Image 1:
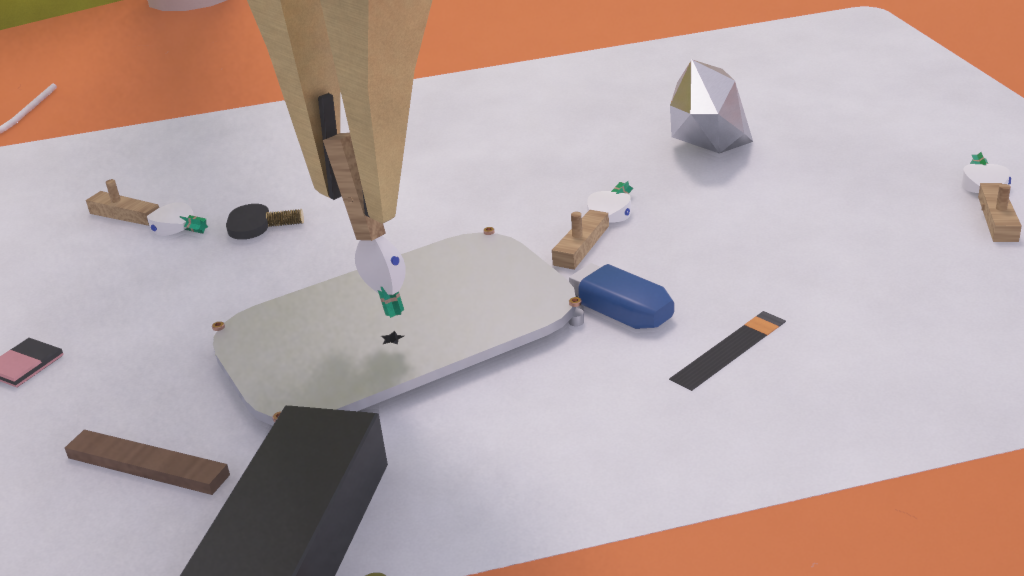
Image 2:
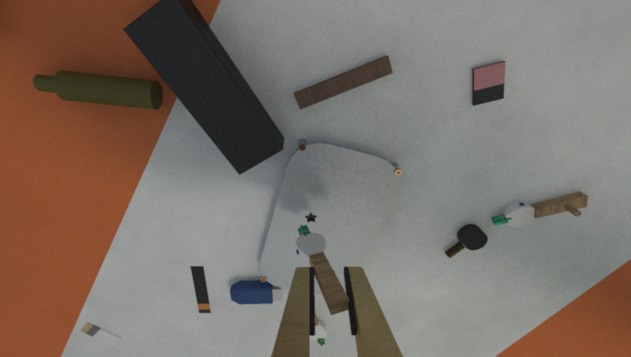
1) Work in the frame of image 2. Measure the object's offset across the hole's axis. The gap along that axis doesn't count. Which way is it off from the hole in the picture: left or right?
Left
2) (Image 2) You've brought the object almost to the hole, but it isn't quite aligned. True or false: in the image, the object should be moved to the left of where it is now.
False
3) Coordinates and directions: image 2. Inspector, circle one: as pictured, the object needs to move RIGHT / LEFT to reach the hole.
Right
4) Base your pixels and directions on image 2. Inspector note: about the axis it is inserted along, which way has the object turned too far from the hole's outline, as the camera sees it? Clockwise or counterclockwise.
counterclockwise
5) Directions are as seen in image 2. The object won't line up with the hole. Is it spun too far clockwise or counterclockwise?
It's spun 19° too far counterclockwise.
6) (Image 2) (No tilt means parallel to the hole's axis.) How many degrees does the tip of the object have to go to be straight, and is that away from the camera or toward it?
2°, away from the camera
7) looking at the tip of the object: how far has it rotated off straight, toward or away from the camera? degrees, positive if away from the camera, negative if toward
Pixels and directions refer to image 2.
-2°
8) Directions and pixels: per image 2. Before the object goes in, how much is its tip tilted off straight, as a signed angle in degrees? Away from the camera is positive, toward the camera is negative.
-2°
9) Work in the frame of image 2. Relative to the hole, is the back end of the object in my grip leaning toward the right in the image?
Yes
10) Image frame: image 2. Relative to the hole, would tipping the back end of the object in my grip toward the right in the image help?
No
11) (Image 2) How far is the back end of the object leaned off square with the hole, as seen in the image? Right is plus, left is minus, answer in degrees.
16°
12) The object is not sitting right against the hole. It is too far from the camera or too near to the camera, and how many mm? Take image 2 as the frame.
Too near to the camera, by 1.3 mm.
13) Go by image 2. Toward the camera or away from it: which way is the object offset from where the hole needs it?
Toward
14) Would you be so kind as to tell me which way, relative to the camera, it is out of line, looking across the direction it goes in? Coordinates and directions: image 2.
Toward the camera
